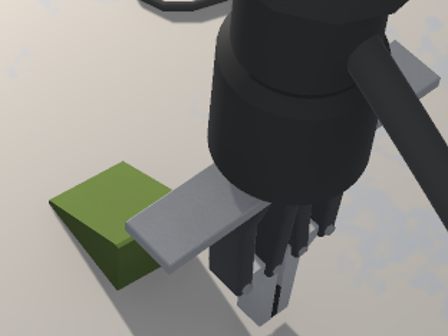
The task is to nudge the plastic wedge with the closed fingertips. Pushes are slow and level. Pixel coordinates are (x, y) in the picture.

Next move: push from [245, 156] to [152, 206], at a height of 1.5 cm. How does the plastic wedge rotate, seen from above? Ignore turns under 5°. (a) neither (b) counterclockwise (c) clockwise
a

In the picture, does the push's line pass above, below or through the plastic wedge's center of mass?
Through it

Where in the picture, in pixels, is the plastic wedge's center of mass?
[130, 223]

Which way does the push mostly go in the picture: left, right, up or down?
left
